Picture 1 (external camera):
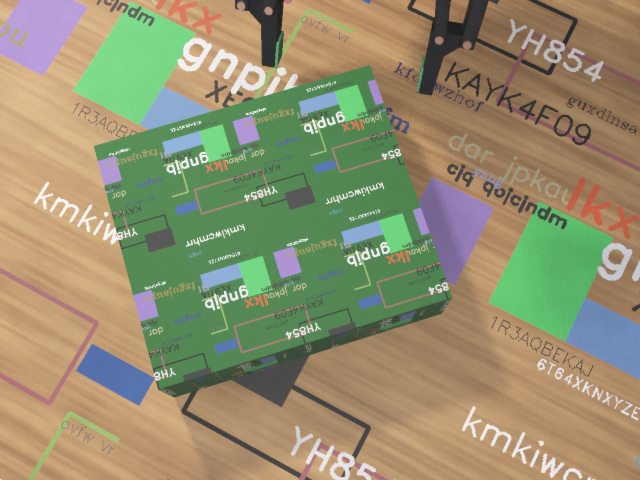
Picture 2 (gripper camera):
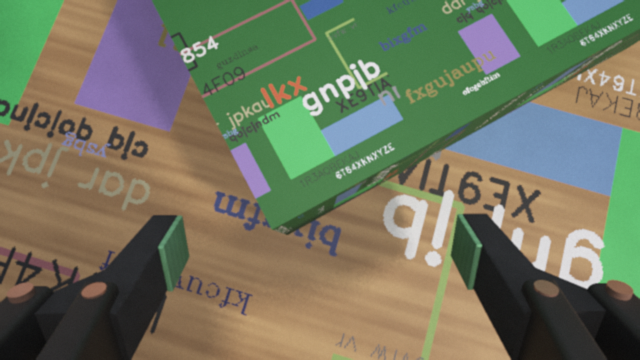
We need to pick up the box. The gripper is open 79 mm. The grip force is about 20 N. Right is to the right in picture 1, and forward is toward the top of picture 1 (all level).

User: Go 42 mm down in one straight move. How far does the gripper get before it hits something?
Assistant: About 26 mm
